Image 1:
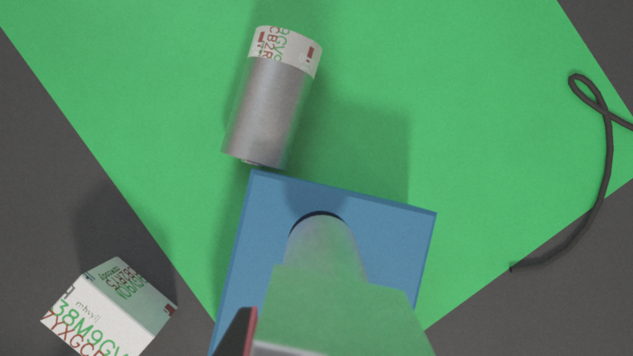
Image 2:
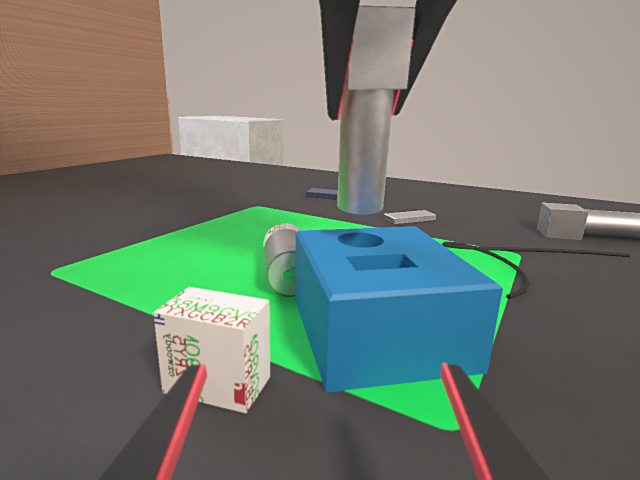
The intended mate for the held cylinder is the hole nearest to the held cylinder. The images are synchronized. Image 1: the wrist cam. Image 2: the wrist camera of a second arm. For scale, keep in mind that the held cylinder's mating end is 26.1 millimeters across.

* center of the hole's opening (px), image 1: (320, 243)
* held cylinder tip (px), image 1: (321, 249)
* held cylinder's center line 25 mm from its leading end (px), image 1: (322, 274)
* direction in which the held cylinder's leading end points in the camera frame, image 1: [0.01, -0.13, 0.99]
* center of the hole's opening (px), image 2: (360, 239)
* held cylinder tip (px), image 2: (360, 205)
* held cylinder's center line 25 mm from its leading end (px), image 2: (362, 162)
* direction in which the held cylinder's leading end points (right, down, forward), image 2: [-0.02, 0.89, 0.45]
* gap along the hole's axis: 20 mm
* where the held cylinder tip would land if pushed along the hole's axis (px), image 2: (358, 239)
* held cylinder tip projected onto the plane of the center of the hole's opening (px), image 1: (317, 240)
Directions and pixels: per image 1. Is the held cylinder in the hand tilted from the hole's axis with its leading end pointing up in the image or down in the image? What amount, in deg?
7° up
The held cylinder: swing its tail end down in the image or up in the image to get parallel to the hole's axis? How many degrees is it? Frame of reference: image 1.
7° up
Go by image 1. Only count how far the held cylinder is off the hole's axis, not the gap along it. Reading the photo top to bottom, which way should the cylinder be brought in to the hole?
Toward the bottom
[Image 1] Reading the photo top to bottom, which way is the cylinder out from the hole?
Toward the top
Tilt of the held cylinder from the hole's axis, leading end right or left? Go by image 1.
right
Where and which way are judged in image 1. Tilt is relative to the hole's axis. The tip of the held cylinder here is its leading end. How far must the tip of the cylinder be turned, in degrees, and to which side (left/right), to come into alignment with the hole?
4 degrees, left
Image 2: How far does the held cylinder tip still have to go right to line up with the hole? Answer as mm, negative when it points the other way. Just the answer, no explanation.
2
